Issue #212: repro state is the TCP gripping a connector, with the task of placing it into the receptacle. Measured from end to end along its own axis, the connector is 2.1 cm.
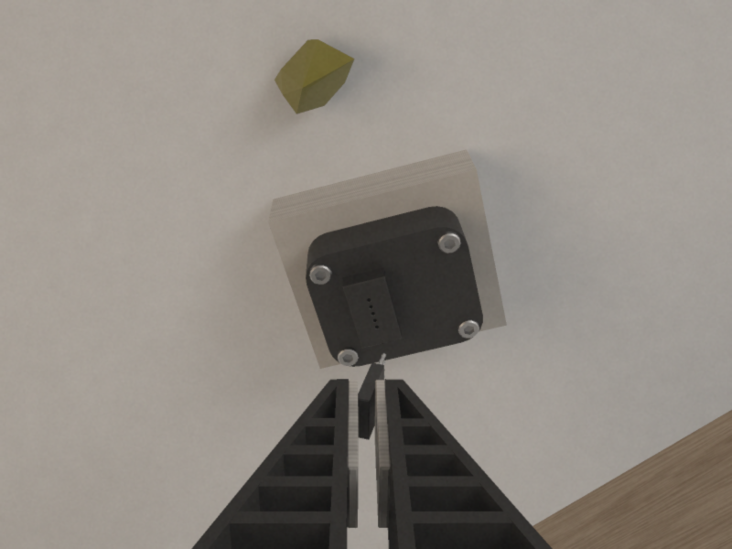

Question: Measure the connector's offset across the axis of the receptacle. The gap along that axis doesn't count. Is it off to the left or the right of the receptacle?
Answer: right
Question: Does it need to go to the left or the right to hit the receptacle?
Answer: left
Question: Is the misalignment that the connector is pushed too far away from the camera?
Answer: Yes
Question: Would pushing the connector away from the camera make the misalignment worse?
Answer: Yes
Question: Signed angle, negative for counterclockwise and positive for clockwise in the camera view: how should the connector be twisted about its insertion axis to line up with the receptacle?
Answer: -15°
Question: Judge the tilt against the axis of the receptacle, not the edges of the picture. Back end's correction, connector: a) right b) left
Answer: a
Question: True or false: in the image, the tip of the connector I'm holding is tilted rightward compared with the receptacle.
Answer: True
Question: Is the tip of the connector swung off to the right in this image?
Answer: Yes.
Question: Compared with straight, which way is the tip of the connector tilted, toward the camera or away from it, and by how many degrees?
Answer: Toward the camera, 2°
